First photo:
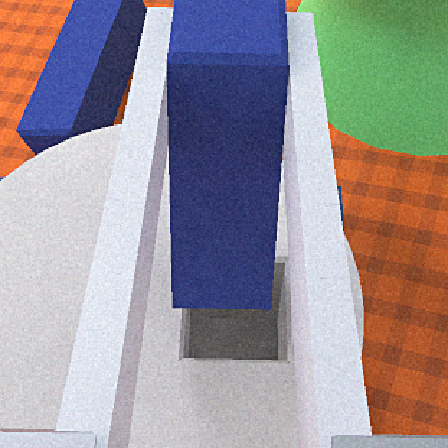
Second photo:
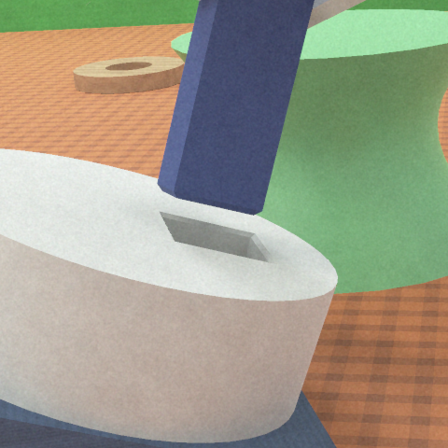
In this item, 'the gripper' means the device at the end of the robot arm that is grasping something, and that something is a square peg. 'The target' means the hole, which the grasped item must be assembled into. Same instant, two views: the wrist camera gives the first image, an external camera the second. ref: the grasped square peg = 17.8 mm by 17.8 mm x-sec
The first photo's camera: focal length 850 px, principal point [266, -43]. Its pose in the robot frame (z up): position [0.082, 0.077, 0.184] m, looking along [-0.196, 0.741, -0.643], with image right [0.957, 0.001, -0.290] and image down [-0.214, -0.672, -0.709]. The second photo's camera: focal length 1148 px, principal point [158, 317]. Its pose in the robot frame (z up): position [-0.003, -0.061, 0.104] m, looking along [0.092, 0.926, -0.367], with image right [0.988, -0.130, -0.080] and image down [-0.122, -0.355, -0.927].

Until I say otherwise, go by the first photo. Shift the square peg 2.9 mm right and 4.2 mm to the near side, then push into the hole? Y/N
No. Swing the square peg's back end 10° to the near side, pivoting on its tip. Then make that move, and push it straight in.
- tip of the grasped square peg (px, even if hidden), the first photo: [223, 271]
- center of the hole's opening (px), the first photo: [236, 306]
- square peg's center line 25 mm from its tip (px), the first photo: [225, 178]
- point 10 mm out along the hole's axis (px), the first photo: [238, 280]
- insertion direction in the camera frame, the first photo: [-0.05, 0.74, 0.67]
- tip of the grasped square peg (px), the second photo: [206, 203]
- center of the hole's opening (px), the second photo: [216, 237]
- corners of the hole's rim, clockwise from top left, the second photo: [163, 213], [252, 233], [273, 262], [177, 240]
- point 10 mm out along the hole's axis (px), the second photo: [231, 188]
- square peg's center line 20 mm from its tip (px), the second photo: [230, 102]
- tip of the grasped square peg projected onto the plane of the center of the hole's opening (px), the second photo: [199, 227]
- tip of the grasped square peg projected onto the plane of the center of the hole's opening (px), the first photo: [222, 284]
